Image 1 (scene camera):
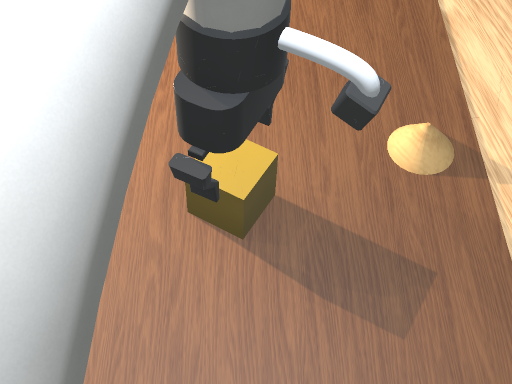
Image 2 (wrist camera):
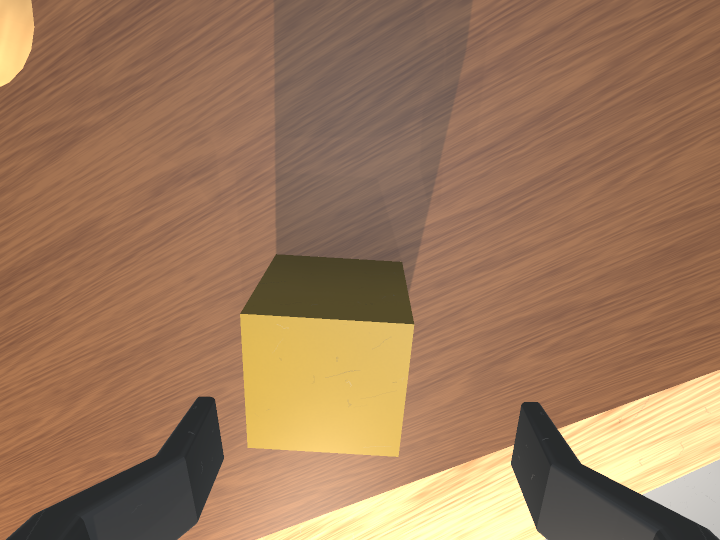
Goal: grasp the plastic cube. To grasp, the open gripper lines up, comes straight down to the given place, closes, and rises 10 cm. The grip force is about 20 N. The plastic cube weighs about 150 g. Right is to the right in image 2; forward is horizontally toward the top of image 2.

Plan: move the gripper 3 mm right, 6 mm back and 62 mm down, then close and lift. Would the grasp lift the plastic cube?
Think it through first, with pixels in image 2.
Open fingertips: (277, 333) and (472, 335)
Their height above the table: 22 mm
Way in: a finger hits the plastic cube at (251, 355).
Answer: No.
